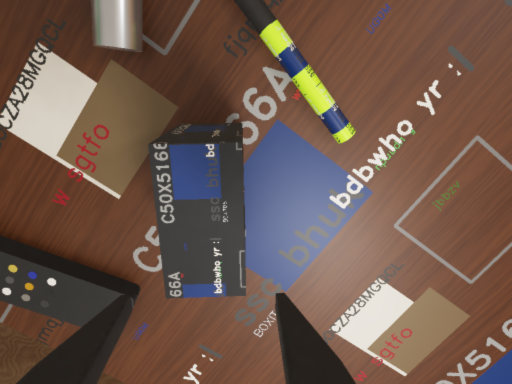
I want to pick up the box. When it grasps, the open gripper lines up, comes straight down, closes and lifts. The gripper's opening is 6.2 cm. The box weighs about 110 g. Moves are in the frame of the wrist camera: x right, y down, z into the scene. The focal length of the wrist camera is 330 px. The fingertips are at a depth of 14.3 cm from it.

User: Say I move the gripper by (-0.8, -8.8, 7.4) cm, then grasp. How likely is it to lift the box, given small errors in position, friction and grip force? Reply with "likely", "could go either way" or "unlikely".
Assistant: likely
